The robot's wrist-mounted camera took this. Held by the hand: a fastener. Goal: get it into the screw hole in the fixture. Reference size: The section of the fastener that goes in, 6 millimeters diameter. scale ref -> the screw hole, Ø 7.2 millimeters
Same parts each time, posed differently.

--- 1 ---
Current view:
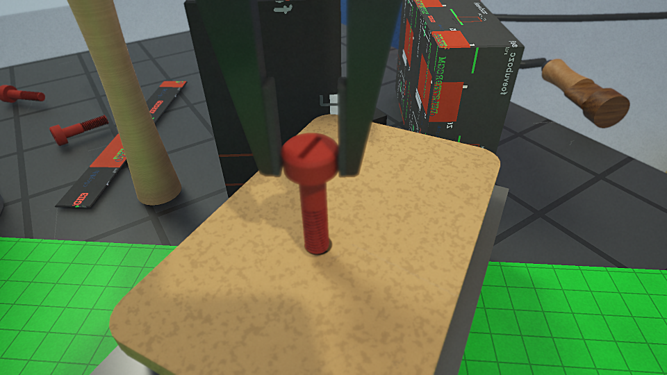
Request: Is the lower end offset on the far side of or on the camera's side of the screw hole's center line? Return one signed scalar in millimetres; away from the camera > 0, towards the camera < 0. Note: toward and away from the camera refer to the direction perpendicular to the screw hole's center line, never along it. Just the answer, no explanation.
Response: -3.2
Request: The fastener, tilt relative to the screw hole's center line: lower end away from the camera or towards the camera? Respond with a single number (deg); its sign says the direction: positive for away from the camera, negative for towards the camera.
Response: +2
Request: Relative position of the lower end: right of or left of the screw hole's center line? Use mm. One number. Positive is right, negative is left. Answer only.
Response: -0.4
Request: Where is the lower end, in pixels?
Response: (317, 244)
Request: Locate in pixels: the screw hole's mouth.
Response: (318, 244)
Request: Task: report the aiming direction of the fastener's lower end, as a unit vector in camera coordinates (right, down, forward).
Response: [0.02, 0.76, 0.65]
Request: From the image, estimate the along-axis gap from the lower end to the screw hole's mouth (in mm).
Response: 3.3

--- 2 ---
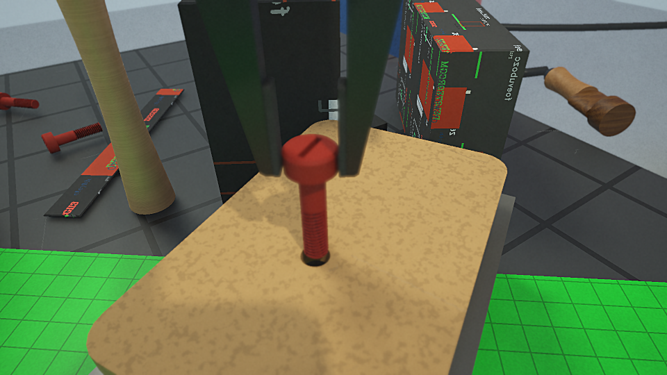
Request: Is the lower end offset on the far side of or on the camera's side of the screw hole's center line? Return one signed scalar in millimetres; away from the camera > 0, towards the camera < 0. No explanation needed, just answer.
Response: +1.6
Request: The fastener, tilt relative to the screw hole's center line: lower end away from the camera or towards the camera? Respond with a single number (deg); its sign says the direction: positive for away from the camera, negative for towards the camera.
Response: 0
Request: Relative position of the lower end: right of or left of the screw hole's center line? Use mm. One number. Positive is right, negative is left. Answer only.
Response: +0.3
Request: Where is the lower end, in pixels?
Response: (316, 250)
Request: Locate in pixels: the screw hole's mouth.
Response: (315, 255)
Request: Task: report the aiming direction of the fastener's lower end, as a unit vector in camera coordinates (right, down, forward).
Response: [0.01, 0.80, 0.60]
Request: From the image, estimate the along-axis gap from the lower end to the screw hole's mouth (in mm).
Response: 0.2

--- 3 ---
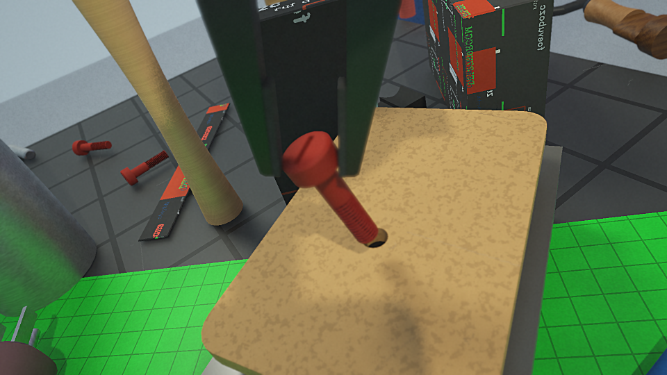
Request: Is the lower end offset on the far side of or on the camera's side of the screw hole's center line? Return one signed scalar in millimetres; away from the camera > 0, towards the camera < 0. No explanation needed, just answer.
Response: -6.3
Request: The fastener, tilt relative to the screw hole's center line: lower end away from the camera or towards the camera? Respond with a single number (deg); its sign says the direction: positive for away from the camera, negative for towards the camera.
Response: +1
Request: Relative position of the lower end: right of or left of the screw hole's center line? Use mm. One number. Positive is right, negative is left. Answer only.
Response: -1.5
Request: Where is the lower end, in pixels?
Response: (367, 234)
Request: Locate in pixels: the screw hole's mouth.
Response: (374, 237)
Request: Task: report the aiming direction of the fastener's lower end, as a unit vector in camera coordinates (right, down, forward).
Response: [0.48, 0.64, 0.60]
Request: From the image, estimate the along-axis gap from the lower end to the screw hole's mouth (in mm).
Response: 8.6
